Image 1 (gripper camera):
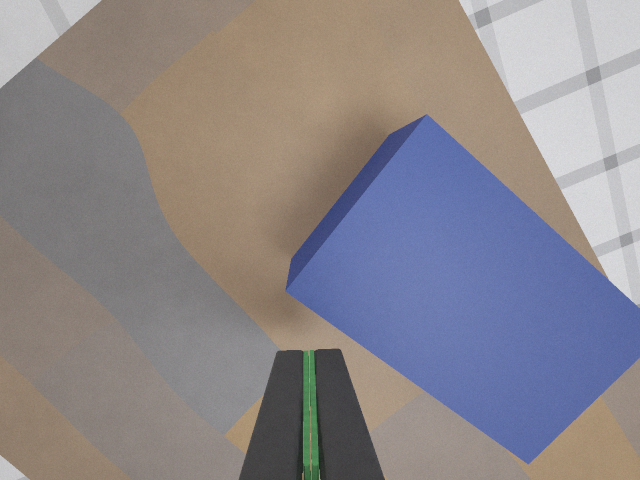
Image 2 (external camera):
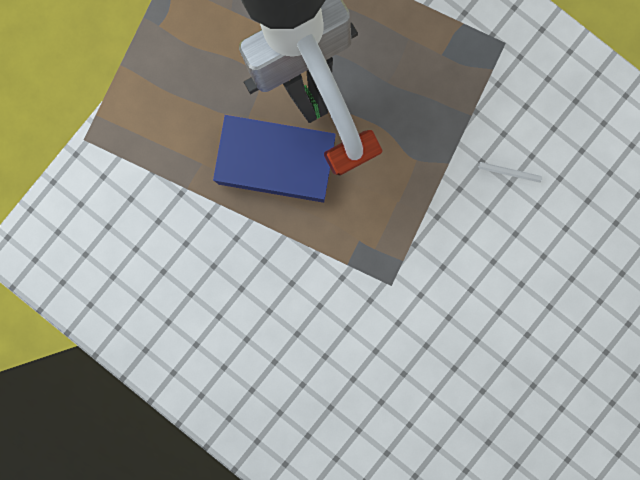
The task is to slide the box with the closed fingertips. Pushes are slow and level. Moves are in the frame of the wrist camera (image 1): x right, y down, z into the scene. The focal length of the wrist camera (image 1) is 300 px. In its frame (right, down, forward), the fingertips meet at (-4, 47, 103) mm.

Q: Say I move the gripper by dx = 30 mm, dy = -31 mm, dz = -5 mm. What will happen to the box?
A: It slides, and turns clockwise by about 25° (seen from above).
